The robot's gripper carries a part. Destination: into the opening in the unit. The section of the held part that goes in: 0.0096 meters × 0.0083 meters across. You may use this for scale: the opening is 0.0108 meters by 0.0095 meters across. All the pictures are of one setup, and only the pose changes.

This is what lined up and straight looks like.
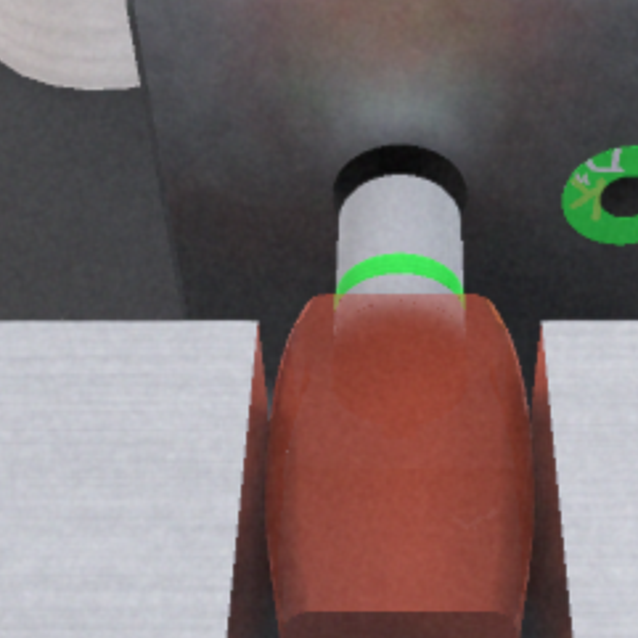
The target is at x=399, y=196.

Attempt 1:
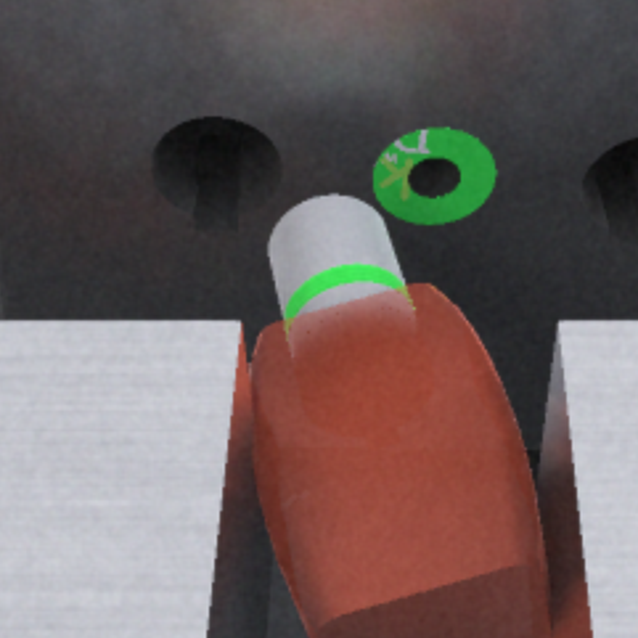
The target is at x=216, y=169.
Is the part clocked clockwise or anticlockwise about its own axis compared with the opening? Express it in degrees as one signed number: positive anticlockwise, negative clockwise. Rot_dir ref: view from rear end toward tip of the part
16

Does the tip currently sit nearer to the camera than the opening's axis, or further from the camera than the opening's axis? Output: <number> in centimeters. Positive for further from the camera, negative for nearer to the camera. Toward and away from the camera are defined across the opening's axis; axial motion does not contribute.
0.02

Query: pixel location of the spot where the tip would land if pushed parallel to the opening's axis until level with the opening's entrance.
x=324, y=173

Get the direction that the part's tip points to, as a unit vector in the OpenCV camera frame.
[-0.21, -0.66, 0.72]

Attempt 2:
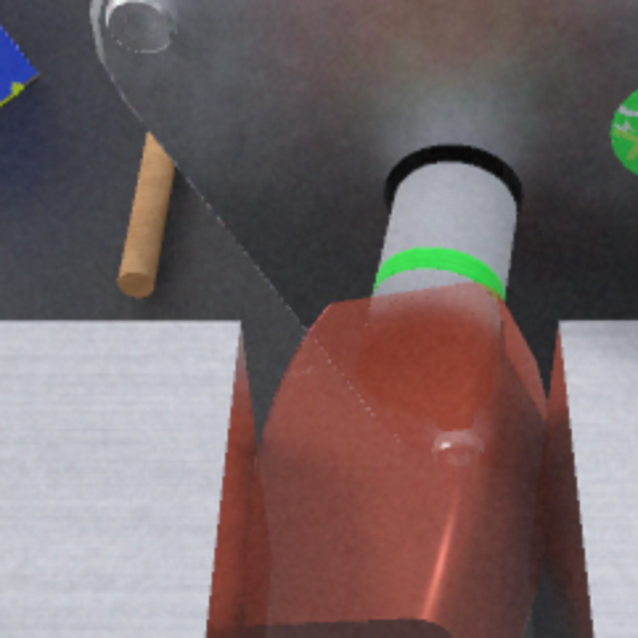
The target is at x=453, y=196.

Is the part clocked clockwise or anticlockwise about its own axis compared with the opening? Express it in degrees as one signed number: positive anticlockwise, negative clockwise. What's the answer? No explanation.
-2

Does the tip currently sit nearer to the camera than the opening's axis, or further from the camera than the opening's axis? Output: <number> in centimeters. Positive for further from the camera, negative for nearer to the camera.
0.02

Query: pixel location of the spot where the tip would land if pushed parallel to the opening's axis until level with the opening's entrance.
x=456, y=199

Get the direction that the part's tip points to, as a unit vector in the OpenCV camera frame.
[0.16, -0.78, 0.61]

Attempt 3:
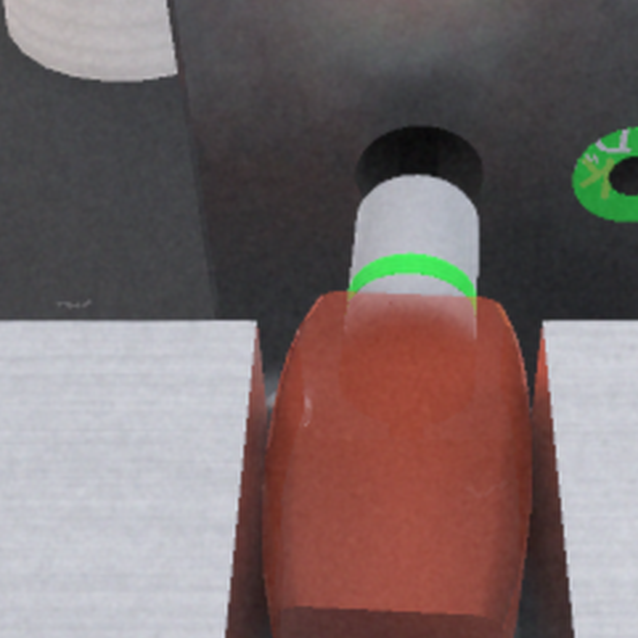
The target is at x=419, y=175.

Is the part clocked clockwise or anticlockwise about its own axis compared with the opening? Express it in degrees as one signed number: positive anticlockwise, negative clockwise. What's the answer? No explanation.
0

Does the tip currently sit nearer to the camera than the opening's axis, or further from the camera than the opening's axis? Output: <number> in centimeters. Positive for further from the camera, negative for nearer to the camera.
-0.26

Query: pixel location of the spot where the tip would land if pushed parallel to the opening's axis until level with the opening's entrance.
x=416, y=148

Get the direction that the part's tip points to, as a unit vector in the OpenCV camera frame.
[0.06, -0.73, 0.68]

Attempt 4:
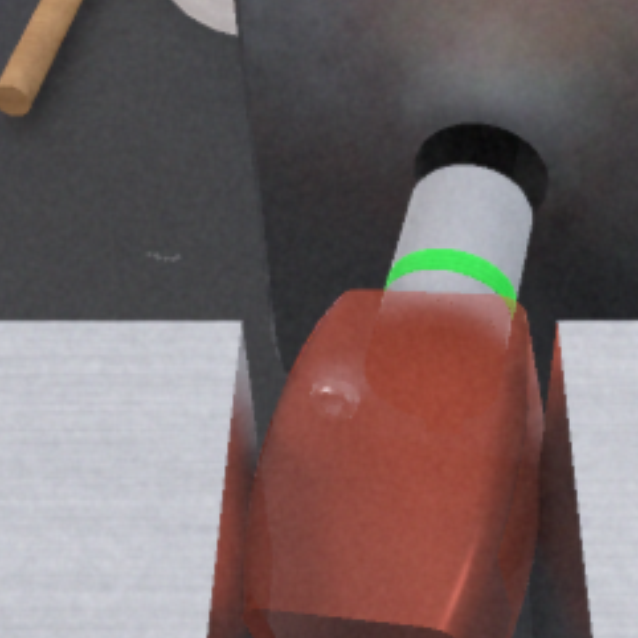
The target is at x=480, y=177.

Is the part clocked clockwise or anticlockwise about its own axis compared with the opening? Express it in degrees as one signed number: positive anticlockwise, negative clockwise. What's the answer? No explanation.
10

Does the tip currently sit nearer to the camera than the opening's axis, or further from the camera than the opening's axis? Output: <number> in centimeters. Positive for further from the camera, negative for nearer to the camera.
0.00

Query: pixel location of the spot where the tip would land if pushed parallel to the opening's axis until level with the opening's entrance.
x=480, y=176

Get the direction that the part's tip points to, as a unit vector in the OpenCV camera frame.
[0.21, -0.77, 0.61]

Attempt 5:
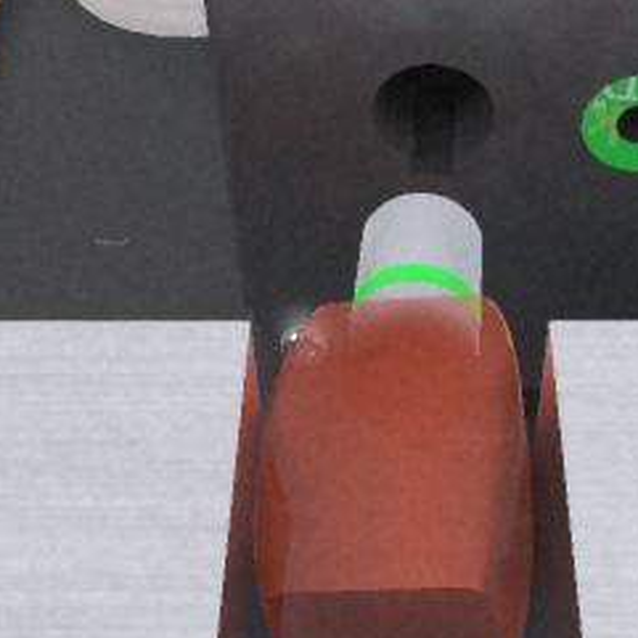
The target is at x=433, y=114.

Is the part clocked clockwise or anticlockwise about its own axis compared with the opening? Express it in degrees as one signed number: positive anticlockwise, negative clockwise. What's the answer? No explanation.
9

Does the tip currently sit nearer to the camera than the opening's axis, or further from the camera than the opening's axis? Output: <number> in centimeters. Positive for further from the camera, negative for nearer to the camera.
0.00

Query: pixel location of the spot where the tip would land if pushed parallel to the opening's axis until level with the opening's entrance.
x=433, y=115

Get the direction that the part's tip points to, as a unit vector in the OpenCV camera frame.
[0.07, -0.67, 0.74]

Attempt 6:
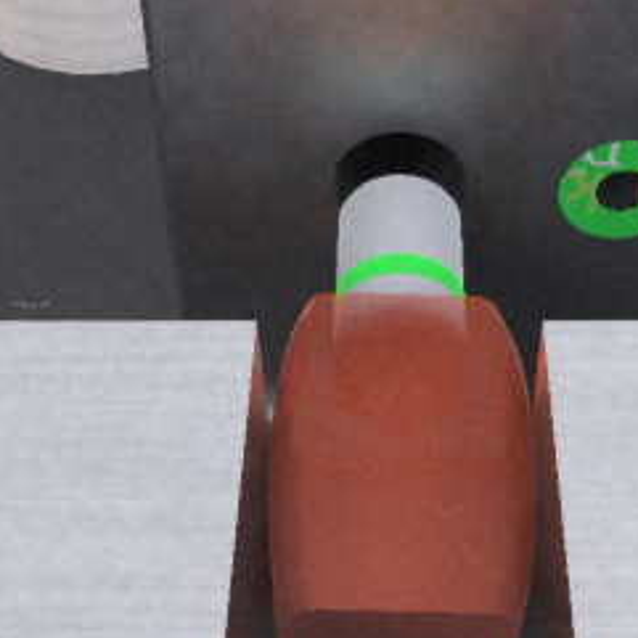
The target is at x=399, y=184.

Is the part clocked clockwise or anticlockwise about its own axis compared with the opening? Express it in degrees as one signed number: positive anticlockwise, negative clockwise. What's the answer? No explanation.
0

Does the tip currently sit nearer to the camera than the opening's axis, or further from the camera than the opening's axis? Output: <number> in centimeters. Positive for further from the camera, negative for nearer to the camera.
-0.02

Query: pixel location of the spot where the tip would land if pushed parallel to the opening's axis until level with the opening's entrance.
x=399, y=182

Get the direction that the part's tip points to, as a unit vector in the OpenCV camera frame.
[0.00, -0.74, 0.68]

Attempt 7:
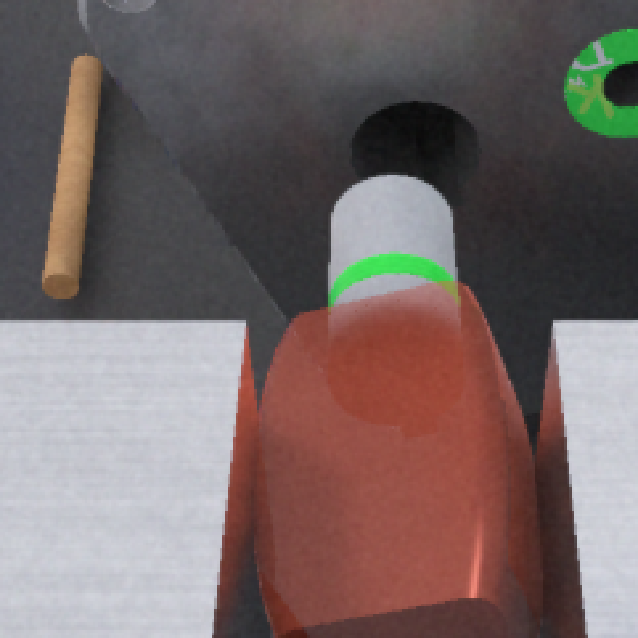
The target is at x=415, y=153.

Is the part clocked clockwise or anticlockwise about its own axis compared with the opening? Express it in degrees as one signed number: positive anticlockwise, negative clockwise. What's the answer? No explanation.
-5

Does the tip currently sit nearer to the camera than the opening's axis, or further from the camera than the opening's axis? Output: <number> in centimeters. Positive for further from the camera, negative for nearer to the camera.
0.01

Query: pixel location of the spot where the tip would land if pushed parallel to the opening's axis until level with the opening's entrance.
x=390, y=155

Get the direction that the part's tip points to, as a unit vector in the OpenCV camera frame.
[-0.03, -0.74, 0.68]
